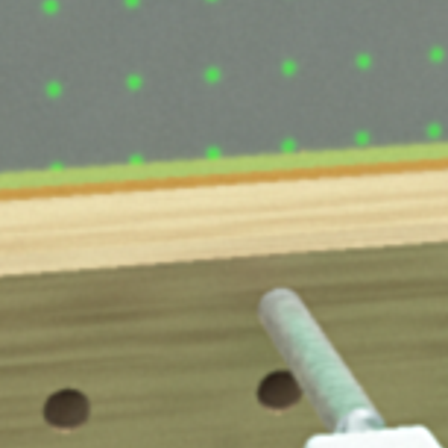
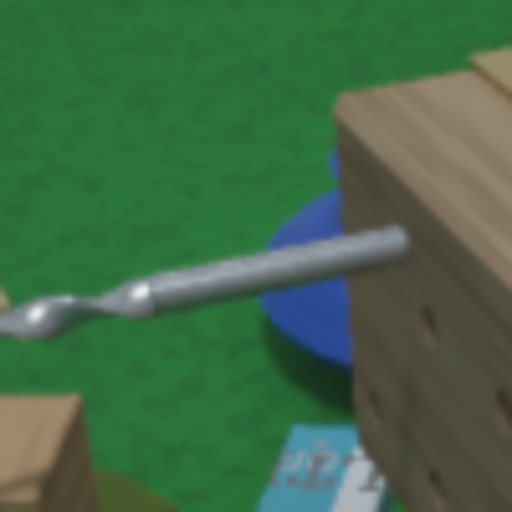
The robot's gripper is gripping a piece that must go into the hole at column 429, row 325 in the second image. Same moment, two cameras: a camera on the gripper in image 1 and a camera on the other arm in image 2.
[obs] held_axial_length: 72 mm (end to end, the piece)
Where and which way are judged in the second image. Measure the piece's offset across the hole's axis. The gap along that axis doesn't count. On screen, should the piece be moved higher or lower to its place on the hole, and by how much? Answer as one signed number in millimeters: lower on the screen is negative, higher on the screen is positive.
-10.3 mm
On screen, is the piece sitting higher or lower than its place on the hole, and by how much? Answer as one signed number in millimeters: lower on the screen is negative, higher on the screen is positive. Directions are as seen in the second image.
+10.3 mm
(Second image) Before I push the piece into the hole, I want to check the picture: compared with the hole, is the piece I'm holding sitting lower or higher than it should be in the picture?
higher
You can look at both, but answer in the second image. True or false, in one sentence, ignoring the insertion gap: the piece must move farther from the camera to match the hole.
True, it must move farther from the camera.
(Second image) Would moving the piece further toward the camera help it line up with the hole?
No
